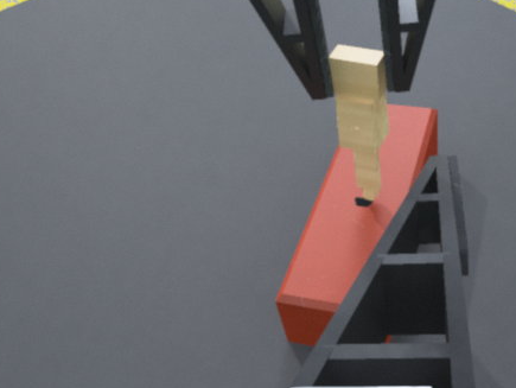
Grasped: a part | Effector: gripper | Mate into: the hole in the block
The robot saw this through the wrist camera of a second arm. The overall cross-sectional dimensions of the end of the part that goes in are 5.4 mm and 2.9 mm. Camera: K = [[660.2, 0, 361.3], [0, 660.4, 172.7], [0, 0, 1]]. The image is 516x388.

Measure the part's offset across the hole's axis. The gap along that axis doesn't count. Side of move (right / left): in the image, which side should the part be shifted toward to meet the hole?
Left
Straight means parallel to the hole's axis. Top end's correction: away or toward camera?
toward
